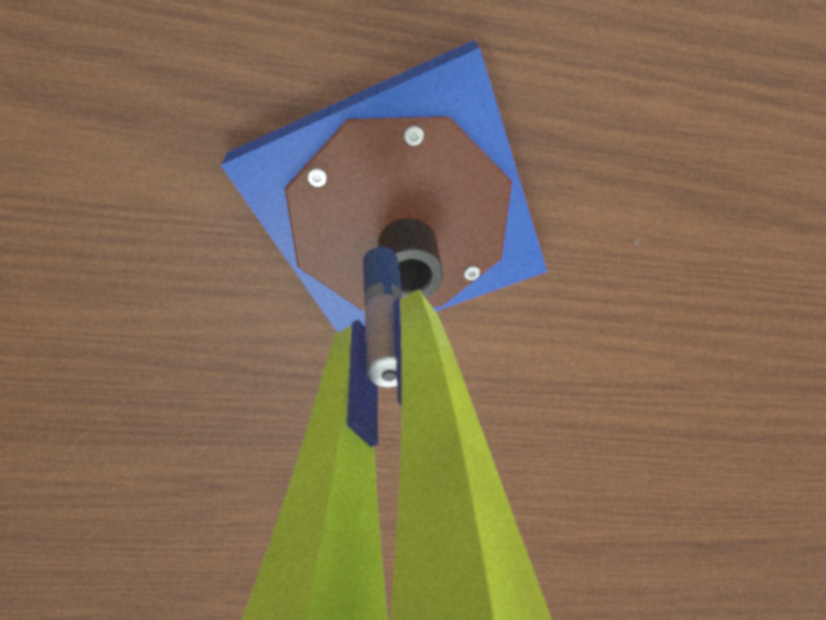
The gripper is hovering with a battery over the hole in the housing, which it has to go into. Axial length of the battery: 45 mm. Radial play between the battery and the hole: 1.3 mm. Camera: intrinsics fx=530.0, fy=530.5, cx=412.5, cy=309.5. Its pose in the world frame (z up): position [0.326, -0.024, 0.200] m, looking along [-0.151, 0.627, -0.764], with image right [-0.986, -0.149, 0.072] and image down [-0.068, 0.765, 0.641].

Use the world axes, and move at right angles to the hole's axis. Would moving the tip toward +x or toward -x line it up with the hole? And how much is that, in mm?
11.4 mm -x
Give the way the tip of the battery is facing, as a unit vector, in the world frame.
[0.03, -0.04, -1.00]
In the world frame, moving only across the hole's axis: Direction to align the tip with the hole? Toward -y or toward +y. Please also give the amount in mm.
11.0 mm +y
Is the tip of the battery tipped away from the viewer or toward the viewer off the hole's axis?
Toward
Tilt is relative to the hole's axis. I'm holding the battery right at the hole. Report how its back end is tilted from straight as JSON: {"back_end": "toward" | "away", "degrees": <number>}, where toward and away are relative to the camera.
{"back_end": "away", "degrees": 2}
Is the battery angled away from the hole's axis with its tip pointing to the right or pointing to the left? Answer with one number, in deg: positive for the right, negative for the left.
-1
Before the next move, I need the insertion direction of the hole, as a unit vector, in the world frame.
[0.00, 0.00, -1.00]
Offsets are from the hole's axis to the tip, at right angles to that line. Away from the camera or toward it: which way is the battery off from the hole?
toward
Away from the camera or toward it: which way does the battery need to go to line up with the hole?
away
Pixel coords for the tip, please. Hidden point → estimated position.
(380, 260)
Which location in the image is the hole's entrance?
(410, 276)
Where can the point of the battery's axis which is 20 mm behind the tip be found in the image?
(383, 305)
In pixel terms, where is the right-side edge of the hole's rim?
(430, 275)
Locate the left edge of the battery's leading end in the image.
(363, 262)
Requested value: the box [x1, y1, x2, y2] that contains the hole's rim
[390, 260, 430, 292]
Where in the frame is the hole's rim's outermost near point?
(409, 260)
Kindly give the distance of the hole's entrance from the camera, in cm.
17.2 cm
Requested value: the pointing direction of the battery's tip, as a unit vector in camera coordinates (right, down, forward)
[-0.09, -0.67, 0.74]
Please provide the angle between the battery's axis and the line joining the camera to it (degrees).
37
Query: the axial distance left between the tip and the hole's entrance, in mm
8.3
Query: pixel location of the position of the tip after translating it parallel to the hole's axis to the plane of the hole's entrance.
(379, 245)
